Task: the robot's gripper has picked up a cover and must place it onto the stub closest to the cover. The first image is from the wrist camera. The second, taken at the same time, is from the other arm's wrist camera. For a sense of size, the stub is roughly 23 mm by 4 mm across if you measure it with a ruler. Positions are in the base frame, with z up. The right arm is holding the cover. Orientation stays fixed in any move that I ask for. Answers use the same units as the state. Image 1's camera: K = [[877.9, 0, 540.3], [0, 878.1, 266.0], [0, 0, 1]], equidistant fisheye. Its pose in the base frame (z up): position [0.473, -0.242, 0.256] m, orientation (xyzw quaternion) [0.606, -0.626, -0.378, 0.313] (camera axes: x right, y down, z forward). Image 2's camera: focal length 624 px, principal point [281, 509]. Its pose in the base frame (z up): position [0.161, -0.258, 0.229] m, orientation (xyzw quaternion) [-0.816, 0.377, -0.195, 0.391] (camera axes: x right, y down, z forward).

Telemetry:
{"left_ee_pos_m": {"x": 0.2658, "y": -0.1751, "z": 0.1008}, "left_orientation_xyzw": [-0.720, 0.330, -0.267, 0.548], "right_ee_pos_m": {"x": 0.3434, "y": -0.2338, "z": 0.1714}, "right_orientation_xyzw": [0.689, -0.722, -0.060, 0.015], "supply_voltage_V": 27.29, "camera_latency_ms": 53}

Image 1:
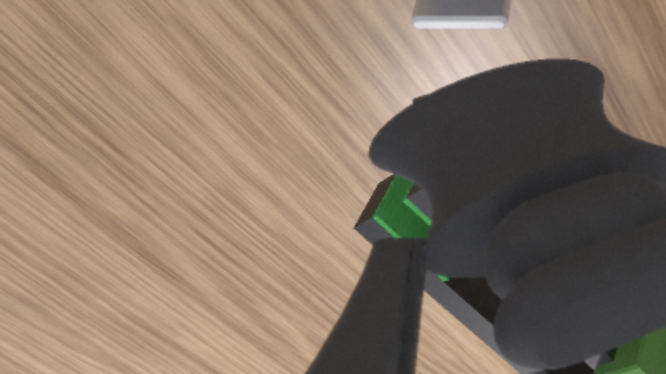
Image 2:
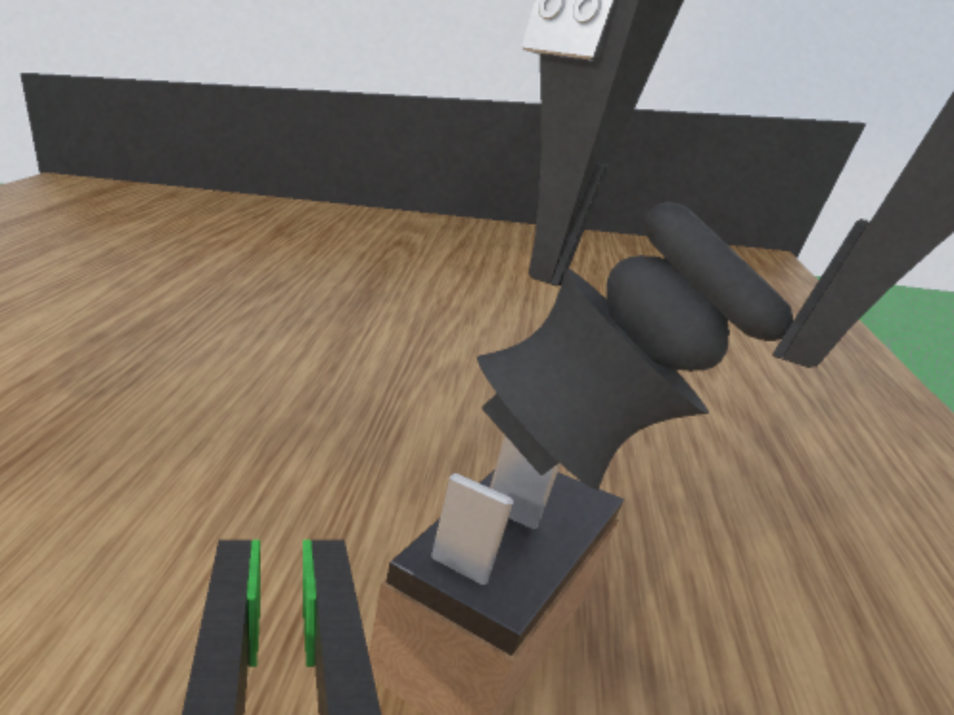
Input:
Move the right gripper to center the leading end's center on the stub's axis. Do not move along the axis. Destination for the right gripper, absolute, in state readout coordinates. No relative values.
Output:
{"x": 0.3442, "y": -0.2274, "z": 0.1714}

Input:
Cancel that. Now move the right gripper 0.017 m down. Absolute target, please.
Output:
{"x": 0.3434, "y": -0.2338, "z": 0.1544}
